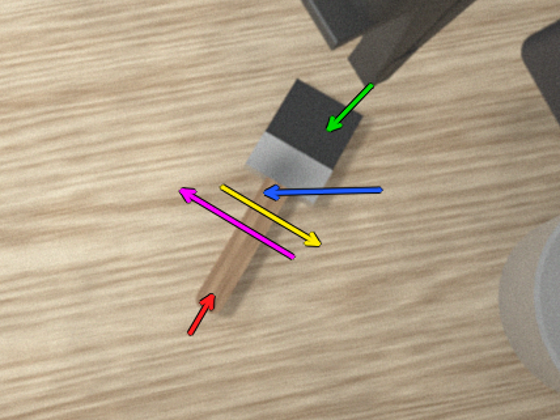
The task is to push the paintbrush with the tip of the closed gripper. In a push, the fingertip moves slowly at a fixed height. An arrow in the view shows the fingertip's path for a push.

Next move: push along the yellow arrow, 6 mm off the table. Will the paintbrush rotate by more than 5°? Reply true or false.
true
